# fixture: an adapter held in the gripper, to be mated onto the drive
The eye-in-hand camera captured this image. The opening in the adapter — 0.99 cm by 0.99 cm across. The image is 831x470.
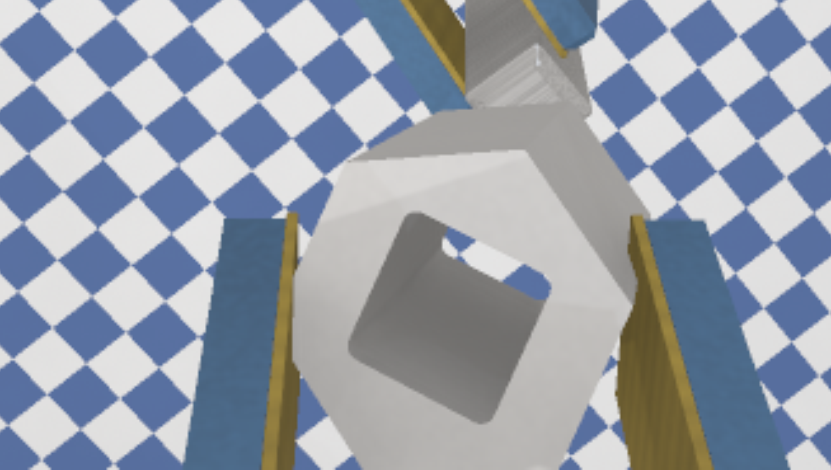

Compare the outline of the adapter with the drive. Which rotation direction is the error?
Counterclockwise
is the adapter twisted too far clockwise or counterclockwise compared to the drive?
counterclockwise
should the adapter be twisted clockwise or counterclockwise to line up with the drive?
clockwise
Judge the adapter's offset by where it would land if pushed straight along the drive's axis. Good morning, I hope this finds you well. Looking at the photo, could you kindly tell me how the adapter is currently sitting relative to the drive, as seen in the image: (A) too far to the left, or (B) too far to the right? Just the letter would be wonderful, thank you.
A
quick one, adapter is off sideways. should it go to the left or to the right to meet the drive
to the right
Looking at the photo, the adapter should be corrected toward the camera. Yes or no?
No
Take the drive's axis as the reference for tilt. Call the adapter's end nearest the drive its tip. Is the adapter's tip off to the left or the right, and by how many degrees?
The right, 7°
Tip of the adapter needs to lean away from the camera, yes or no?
No
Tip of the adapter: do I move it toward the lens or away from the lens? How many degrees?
Toward the lens, 20°
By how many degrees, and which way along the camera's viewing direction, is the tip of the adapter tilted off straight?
20° away from the camera
